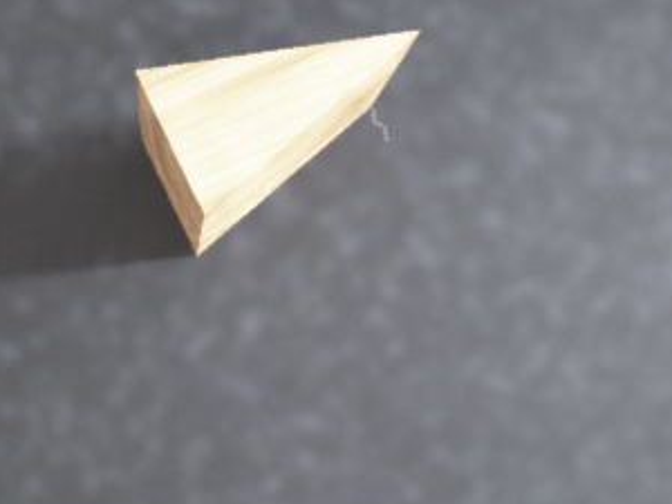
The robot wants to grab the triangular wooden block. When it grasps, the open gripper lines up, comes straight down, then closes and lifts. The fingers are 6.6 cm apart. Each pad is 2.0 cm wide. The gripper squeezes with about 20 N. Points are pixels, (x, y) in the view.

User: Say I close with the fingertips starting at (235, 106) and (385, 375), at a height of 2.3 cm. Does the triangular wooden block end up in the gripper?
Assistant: No.
